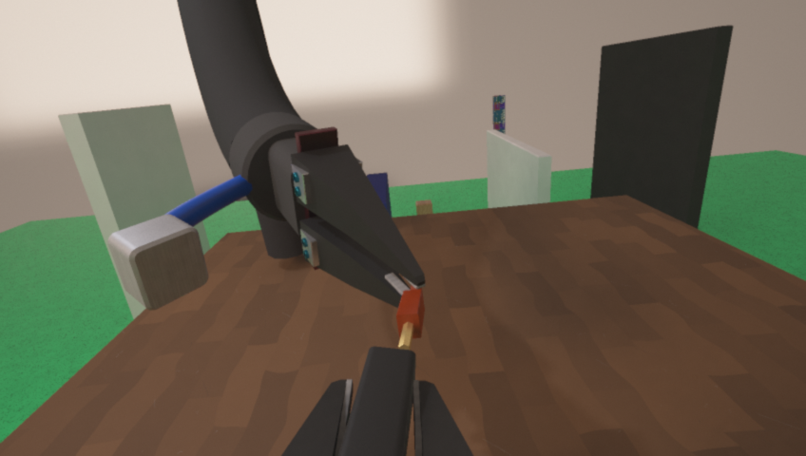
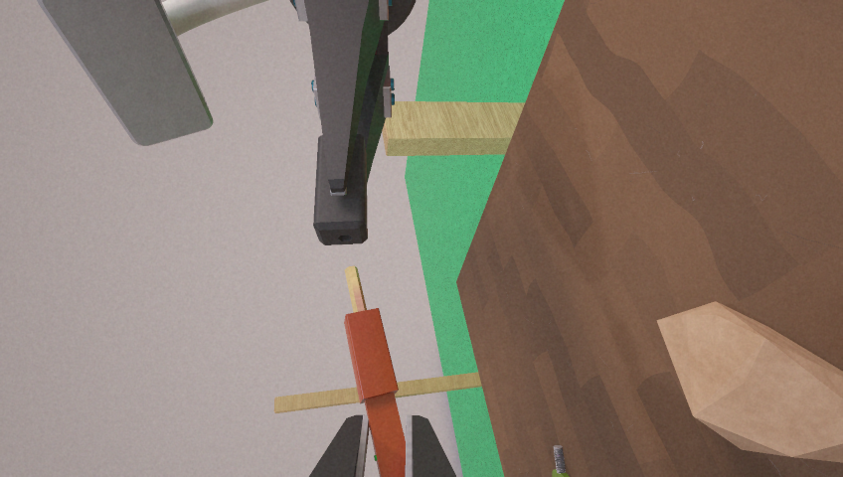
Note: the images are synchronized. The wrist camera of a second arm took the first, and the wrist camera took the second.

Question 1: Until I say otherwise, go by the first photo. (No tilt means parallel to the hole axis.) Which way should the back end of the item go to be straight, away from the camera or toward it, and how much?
Toward the camera, 12 degrees.
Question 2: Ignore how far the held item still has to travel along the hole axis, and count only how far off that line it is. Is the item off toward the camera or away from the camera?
away from the camera
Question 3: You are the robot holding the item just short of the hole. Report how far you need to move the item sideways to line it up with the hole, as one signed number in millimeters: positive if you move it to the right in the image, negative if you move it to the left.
-1.4 mm
